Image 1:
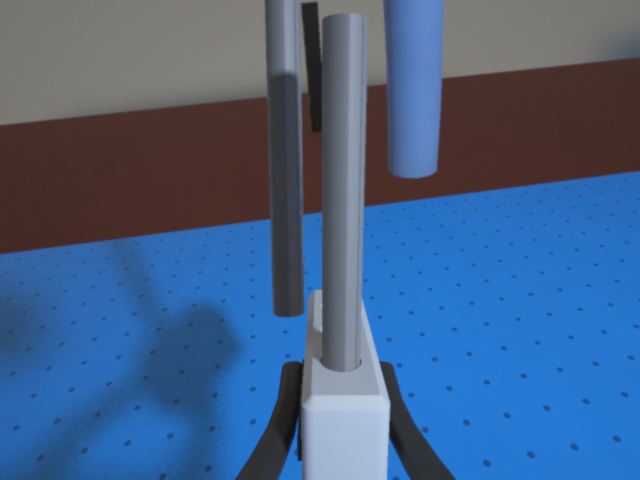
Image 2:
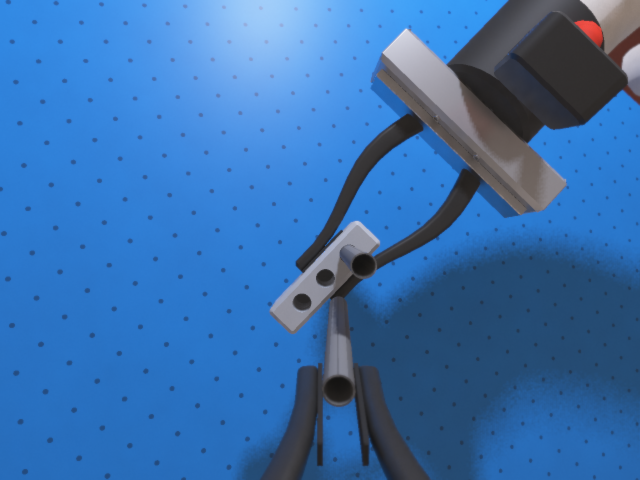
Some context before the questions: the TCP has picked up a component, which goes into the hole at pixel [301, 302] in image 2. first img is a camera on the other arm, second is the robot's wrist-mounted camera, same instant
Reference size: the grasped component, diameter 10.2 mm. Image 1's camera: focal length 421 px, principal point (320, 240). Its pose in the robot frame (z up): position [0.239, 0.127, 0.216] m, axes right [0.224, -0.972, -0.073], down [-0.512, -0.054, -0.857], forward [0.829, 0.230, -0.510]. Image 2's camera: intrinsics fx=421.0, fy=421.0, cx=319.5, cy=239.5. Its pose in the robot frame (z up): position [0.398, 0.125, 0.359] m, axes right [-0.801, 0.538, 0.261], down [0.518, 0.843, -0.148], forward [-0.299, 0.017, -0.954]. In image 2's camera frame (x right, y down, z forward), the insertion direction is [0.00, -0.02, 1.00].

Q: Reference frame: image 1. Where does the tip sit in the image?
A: (288, 312)

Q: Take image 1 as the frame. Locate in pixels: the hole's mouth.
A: (335, 305)

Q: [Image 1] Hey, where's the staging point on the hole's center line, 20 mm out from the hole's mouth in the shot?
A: (336, 250)

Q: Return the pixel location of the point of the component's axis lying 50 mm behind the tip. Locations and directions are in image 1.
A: (285, 153)

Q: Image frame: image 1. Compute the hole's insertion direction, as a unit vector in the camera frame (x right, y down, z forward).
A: [0.00, 0.97, 0.23]

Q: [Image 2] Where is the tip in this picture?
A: (338, 305)

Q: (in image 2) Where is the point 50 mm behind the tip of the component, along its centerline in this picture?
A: (338, 330)

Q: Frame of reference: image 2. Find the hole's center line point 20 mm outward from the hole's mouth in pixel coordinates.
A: (300, 309)

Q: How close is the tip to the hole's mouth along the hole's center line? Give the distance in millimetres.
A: 3 mm

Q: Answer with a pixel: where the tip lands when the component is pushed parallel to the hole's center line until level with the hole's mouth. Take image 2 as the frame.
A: (338, 304)

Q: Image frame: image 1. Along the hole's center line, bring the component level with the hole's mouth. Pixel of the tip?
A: (288, 321)

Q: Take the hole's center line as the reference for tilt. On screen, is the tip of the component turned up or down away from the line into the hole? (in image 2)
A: up

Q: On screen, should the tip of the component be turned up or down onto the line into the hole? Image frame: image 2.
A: down

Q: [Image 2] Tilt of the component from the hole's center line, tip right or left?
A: Right

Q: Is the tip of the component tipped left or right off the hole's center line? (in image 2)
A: Right

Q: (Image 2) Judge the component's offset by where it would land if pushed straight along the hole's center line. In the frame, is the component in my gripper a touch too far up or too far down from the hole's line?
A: down

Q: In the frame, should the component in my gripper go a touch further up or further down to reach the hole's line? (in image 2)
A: up

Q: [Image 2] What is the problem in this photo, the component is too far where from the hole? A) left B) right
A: B

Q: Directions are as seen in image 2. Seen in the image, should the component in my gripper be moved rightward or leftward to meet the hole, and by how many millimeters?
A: Leftward, 21 mm
